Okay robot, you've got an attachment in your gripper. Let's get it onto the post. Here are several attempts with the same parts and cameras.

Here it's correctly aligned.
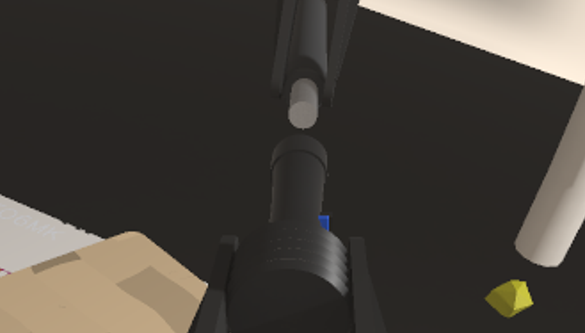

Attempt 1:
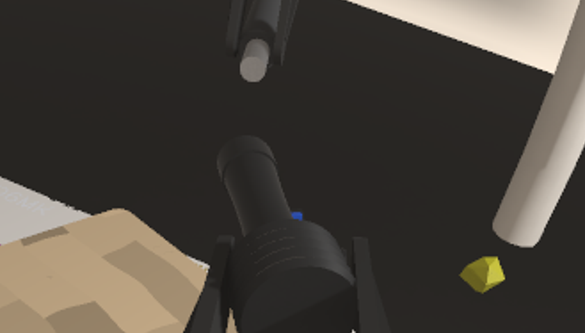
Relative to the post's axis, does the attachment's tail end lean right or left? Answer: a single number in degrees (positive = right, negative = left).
13
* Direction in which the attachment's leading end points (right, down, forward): [-0.25, -0.54, 0.81]
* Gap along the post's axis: 58 mm
